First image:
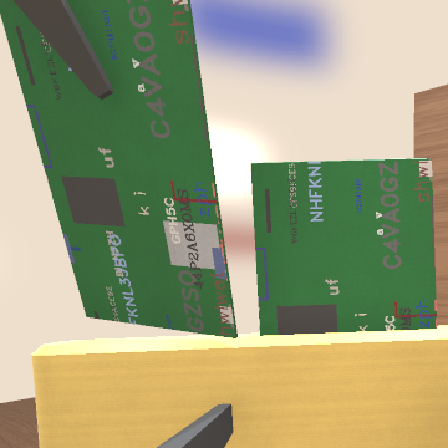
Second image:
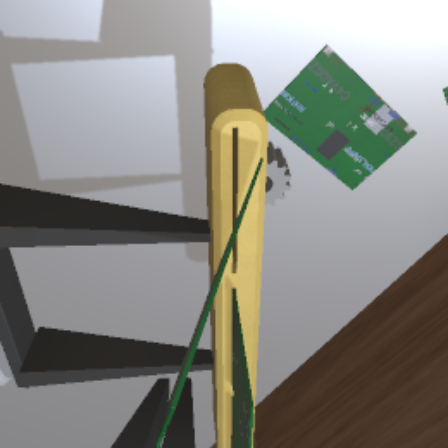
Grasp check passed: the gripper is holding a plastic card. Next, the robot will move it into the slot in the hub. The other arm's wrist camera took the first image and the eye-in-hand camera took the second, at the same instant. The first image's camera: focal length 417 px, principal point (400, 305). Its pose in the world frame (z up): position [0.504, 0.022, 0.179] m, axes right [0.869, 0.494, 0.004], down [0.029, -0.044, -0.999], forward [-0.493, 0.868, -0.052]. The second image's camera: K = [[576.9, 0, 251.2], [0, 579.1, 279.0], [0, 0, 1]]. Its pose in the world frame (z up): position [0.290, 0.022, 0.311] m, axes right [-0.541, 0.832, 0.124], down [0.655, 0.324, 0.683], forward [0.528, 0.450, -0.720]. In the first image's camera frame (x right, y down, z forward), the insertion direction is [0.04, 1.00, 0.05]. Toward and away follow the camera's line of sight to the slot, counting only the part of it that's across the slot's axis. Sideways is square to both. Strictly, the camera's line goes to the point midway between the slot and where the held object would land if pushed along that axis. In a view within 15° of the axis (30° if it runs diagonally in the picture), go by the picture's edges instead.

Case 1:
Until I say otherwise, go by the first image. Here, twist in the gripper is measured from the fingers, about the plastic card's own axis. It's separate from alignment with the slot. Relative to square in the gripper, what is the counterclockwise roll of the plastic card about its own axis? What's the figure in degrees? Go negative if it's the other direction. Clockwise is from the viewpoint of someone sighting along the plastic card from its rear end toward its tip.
-17
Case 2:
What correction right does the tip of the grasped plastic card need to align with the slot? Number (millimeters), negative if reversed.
-3.6
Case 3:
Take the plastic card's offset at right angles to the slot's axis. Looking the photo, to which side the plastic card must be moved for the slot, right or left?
Left
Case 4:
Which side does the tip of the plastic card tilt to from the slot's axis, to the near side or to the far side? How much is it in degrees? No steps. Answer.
far side, 17°
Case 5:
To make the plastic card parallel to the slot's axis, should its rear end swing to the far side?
yes
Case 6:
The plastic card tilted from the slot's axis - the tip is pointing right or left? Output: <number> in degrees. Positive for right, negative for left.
7
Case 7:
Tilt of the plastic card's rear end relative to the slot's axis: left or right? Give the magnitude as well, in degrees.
left, 7°
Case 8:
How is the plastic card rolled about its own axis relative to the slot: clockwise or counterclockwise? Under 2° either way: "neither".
clockwise
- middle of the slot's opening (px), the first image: (145, 340)
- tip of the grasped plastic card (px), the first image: (158, 327)
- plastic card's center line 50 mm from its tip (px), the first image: (120, 150)
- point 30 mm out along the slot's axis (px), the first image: (138, 240)
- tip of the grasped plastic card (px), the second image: (235, 225)
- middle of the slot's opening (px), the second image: (234, 207)
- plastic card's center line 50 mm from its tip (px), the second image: (193, 343)
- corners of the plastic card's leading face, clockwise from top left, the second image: (259, 160), (262, 161), (216, 278), (213, 278)
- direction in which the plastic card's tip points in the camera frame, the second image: [0.20, -0.67, 0.72]
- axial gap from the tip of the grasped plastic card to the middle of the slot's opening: 3.7 mm
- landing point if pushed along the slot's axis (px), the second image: (234, 218)
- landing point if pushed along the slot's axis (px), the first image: (159, 339)
